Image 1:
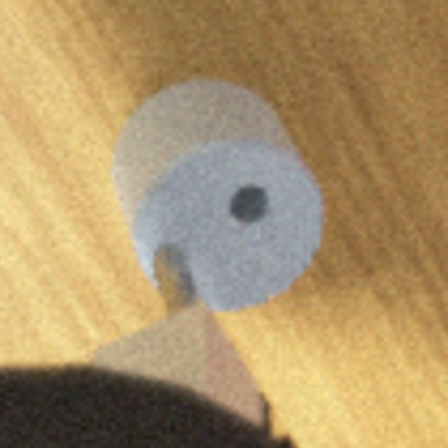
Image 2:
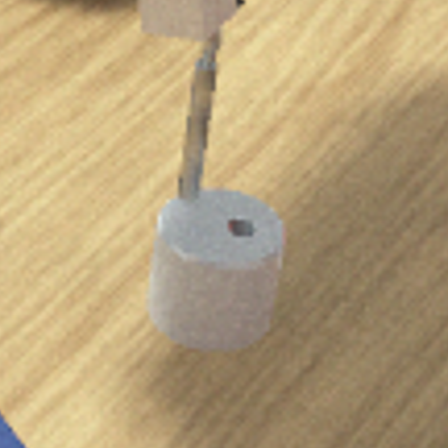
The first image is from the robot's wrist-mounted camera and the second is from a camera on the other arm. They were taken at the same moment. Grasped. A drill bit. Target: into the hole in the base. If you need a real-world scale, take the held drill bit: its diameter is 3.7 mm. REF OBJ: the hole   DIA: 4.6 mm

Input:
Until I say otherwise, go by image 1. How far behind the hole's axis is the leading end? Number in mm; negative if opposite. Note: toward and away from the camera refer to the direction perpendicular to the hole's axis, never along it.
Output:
1.1
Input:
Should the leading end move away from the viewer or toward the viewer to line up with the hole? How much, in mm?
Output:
toward, 1.1 mm
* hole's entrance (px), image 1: (249, 205)
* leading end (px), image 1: (167, 258)
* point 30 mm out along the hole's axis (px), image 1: (316, 339)
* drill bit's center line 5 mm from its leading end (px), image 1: (174, 278)
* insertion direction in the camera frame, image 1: [-0.26, -0.34, 0.90]
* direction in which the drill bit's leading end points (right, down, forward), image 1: [-0.24, -0.33, 0.92]
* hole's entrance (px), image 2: (242, 227)
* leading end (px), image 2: (188, 196)
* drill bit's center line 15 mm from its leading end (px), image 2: (198, 122)
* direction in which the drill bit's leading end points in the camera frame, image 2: [-0.01, 0.80, 0.60]
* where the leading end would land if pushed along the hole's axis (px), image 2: (187, 203)
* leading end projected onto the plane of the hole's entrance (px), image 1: (165, 252)
